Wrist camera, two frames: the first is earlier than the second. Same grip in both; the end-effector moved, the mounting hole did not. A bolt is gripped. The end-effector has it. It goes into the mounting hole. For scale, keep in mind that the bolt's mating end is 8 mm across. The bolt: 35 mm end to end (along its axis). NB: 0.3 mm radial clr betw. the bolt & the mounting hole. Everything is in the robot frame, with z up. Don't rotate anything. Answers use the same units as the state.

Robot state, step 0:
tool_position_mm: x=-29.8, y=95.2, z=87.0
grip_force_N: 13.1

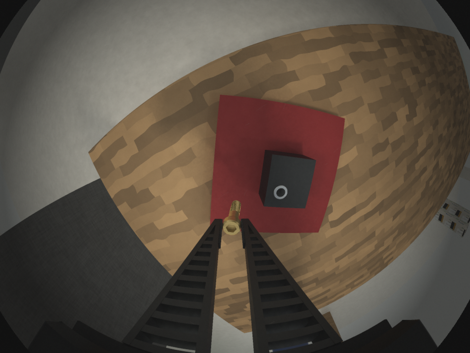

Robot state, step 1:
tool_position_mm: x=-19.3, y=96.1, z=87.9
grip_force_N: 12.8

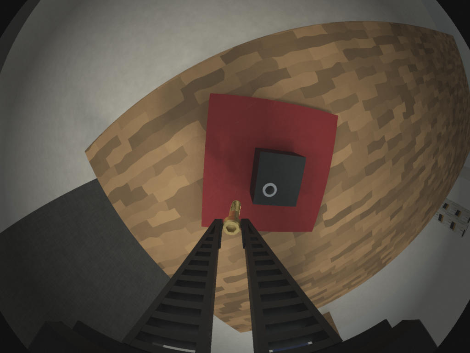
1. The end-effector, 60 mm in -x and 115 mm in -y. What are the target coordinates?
x=-79.3, y=-18.9, z=87.9
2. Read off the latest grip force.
12.8 N
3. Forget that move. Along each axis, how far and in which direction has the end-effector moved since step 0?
x=10.5, y=0.9, z=0.9
